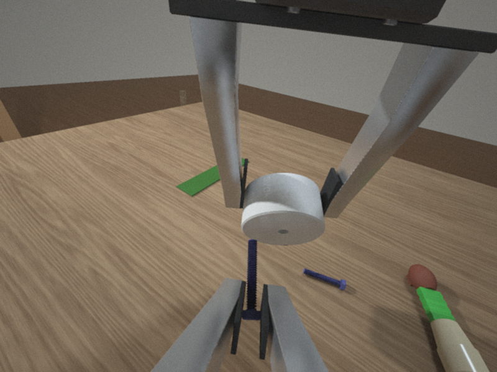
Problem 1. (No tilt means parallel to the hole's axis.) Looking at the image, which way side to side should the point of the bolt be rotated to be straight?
Right

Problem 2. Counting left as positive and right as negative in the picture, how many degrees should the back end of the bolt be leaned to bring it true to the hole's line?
2°

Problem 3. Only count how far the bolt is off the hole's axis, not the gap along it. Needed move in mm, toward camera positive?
-3.5 mm

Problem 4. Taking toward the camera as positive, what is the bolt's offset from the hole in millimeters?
3.5 mm

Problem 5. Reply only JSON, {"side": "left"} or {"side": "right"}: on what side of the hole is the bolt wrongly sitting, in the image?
{"side": "left"}

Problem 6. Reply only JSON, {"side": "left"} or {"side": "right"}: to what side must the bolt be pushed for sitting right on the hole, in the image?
{"side": "right"}
